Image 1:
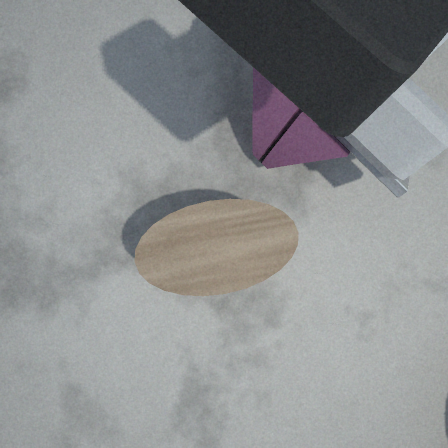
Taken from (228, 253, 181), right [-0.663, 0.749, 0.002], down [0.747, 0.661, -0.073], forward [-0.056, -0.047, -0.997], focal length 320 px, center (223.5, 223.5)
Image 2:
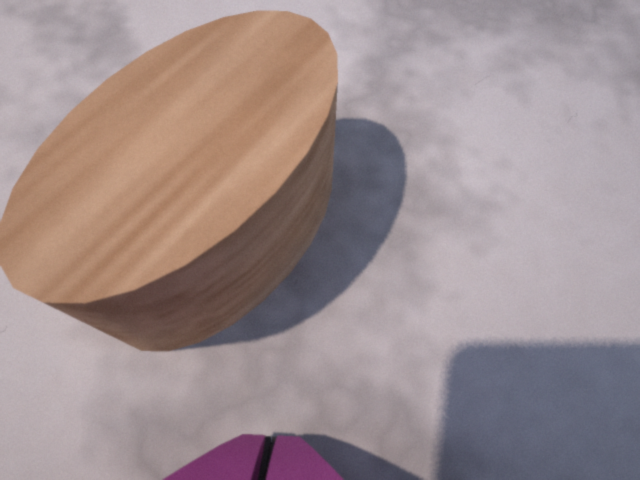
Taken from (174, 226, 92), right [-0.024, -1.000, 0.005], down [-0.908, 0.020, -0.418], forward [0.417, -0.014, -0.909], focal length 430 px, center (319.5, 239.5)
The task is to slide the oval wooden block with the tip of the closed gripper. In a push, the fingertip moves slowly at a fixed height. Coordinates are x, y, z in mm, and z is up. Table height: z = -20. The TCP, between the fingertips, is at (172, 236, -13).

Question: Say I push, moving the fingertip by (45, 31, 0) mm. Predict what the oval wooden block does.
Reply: It slides, and turns clockwise by about 30° (seen from above).
